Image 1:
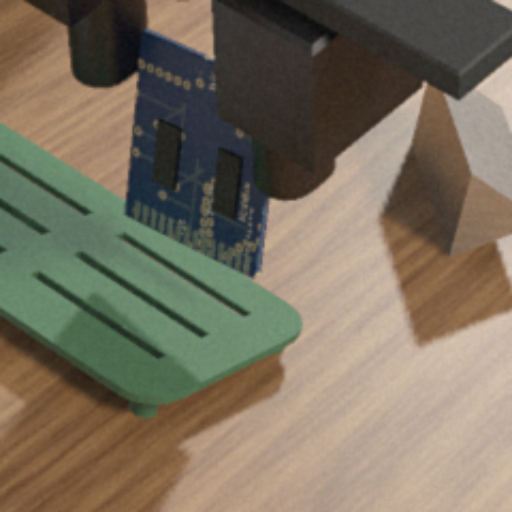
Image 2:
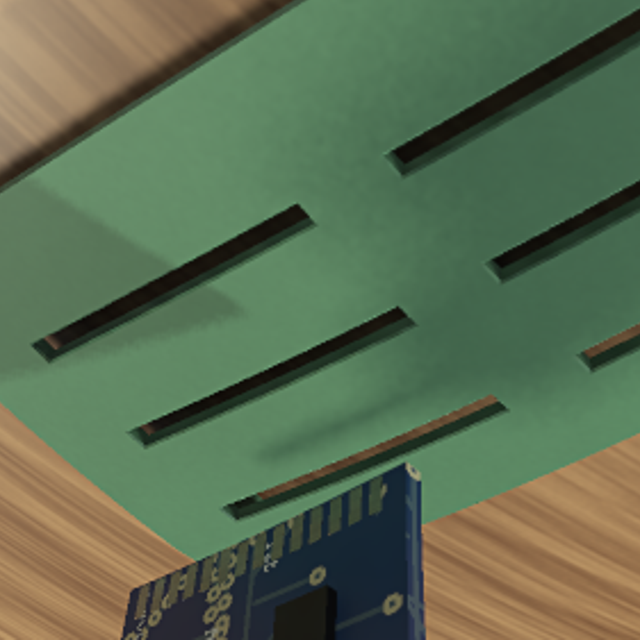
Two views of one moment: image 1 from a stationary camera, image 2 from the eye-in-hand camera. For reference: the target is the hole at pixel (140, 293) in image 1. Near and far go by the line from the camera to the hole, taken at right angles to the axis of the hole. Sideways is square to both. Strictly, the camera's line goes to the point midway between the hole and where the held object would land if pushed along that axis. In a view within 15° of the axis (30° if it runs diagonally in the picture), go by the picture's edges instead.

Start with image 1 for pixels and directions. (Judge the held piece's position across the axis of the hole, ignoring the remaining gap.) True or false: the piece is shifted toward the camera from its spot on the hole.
False

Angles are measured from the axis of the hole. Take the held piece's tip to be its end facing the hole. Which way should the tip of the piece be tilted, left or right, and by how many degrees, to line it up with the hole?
Left, 5 degrees

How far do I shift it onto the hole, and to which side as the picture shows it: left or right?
7.1 mm to the left

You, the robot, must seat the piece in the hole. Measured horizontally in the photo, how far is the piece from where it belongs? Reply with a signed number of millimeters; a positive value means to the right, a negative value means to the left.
+7.1 mm

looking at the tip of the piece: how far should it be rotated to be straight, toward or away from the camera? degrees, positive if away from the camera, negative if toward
+3°
